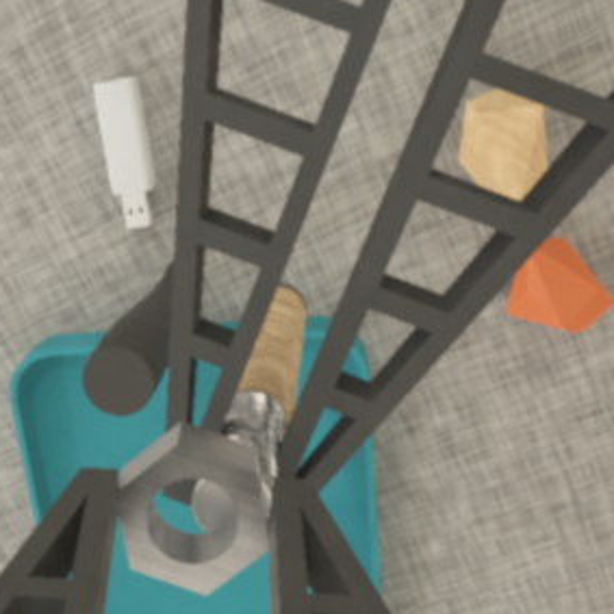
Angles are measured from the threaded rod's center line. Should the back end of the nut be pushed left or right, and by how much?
Left, 4.3°
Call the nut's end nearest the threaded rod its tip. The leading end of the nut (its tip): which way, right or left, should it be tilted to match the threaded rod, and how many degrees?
Right, 4.3°
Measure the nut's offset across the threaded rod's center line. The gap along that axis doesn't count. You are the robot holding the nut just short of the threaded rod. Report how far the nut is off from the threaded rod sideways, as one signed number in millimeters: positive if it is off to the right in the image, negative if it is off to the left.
-5.4 mm
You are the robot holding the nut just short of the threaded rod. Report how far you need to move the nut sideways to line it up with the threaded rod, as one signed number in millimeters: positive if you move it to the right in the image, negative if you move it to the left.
+5.4 mm
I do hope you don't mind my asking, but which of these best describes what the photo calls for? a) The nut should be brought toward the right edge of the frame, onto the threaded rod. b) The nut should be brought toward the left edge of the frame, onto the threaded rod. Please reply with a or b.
a
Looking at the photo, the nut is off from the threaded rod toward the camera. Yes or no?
Yes
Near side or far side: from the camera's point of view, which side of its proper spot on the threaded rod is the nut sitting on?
Near side
